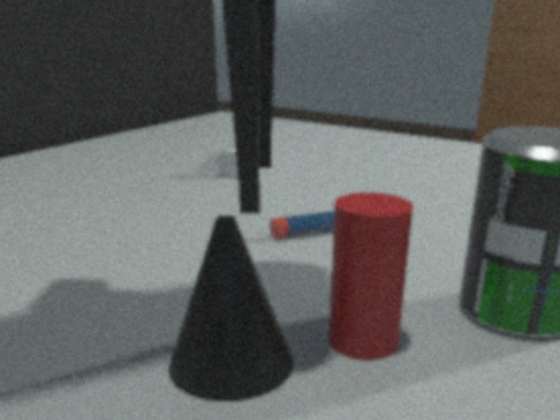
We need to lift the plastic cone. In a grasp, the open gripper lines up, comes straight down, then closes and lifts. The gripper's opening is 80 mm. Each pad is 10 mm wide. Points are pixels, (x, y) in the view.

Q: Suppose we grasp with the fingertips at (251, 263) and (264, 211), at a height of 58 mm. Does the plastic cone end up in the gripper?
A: No.
